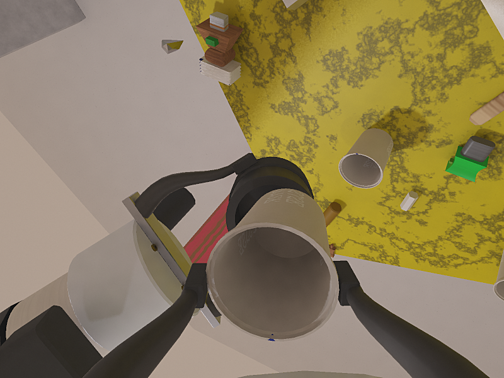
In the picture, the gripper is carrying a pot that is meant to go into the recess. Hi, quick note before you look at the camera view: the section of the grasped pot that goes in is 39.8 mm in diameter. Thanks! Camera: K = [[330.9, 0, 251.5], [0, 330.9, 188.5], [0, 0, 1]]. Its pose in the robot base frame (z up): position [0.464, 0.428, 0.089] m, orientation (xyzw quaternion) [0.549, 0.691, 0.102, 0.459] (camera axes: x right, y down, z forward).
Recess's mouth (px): [271, 219]
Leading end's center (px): [286, 224]
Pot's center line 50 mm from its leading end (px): [272, 274]
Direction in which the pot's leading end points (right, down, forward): [0.21, -0.29, 0.94]
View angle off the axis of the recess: 22°
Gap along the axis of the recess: 15.1 mm
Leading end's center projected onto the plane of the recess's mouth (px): [285, 214]
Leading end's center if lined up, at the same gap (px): [271, 230]

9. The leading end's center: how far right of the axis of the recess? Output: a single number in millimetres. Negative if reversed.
8.4

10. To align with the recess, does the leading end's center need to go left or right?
Left

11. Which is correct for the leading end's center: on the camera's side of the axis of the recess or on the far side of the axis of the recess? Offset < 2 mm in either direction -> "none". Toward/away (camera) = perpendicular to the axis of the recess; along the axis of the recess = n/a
Camera's side

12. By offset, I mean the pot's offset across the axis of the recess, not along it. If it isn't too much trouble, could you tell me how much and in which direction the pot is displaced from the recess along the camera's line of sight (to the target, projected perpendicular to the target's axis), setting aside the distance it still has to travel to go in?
2.8 mm toward the camera

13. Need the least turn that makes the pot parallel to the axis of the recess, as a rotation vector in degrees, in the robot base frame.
[-8, -3, -4]

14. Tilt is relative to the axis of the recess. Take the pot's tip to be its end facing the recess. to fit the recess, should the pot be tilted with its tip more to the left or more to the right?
left

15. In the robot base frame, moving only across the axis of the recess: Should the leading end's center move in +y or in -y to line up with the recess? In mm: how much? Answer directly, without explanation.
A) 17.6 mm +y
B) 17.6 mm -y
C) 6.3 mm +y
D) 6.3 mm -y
D

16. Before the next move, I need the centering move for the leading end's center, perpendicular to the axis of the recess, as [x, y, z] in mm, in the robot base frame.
[3.0, -6.3, 5.5]

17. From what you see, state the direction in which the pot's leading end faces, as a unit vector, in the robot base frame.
[0.51, -0.27, -0.81]
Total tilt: 9°
